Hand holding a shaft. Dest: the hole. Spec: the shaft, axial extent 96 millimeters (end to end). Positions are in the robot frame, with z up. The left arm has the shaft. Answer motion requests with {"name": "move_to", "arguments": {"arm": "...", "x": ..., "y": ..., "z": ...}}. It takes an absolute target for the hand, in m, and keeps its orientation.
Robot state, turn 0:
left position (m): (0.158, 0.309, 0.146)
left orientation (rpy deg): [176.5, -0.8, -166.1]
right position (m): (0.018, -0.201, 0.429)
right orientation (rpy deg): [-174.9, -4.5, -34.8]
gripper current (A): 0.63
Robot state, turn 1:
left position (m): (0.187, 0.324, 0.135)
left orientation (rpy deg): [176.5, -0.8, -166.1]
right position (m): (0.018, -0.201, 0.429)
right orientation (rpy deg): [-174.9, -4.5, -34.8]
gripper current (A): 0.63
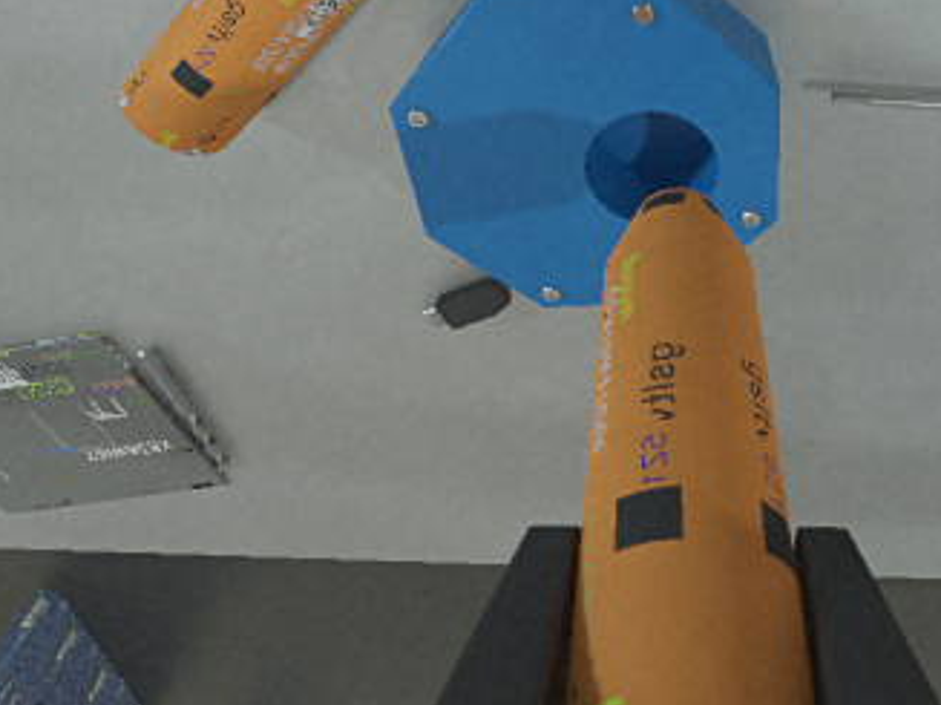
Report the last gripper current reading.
0.63 A
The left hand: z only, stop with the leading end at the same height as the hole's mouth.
{"name": "move_to", "arguments": {"arm": "left", "x": 0.187, "y": 0.324, "z": 0.103}}
